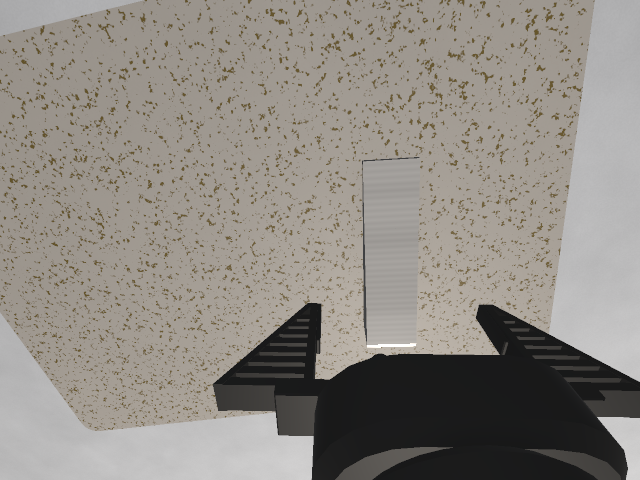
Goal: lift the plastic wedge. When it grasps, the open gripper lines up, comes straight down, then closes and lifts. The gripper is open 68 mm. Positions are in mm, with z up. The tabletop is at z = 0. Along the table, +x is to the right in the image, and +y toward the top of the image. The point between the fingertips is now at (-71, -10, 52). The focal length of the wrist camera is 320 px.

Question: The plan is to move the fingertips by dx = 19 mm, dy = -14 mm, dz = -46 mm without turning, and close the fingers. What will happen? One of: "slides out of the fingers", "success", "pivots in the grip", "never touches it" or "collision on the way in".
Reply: success

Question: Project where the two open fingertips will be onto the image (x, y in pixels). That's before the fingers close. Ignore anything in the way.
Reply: (355, 281) and (471, 282)

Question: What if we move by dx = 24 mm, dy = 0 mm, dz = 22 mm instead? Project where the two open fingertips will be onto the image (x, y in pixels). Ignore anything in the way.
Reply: (382, 346) and (565, 348)

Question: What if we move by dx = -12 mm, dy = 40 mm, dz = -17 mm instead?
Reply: (294, 210) and (451, 210)

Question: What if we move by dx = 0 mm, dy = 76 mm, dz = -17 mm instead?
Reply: (322, 125) and (498, 124)

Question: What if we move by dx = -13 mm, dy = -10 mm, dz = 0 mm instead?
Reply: (292, 326) and (442, 327)

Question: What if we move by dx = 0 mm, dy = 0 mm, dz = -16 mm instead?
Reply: (322, 289) and (462, 290)

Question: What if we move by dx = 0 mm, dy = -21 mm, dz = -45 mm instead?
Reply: (322, 293) and (437, 293)

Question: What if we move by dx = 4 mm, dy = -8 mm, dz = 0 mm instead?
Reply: (330, 324) and (482, 325)
